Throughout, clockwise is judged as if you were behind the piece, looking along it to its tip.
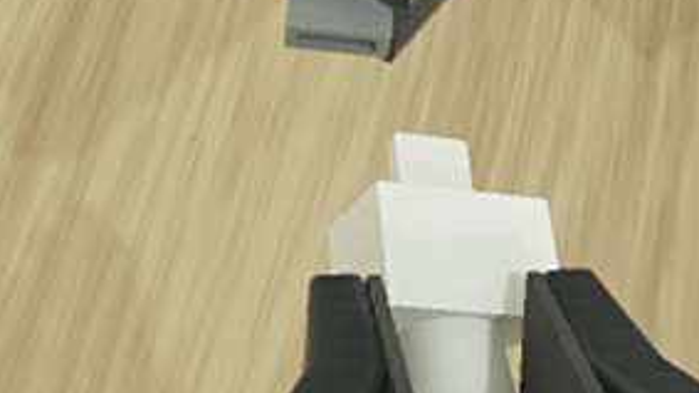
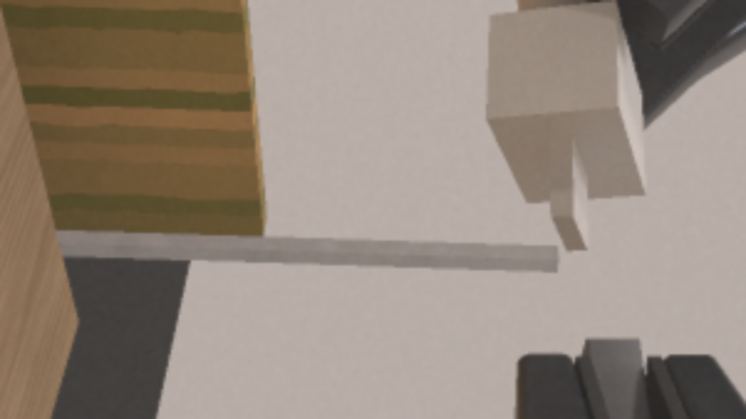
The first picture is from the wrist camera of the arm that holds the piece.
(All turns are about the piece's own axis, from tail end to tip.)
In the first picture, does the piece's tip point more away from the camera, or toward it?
Away
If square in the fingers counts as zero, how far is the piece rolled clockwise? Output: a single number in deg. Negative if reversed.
18
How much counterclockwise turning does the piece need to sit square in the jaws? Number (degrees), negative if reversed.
18
